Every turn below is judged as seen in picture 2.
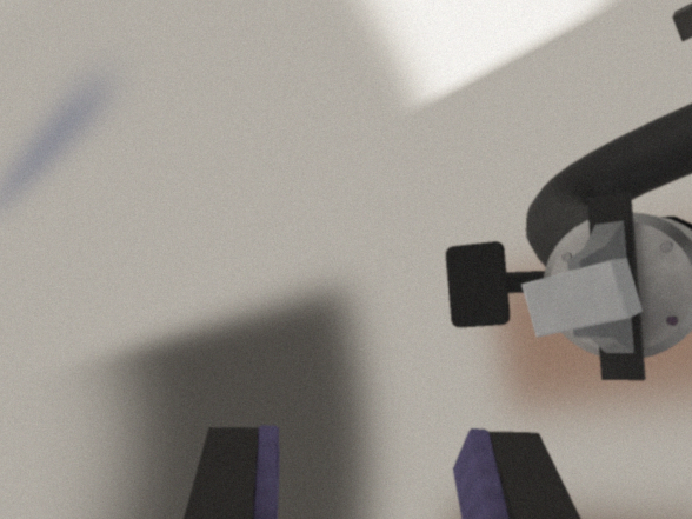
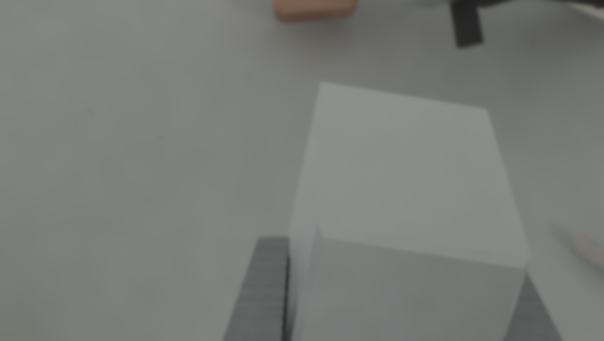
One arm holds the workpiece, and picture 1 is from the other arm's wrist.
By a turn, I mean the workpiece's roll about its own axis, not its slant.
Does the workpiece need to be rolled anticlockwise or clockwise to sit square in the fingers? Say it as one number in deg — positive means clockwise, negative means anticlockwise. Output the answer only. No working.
-11

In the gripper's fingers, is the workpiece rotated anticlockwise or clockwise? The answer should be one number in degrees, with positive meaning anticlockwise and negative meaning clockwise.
-11
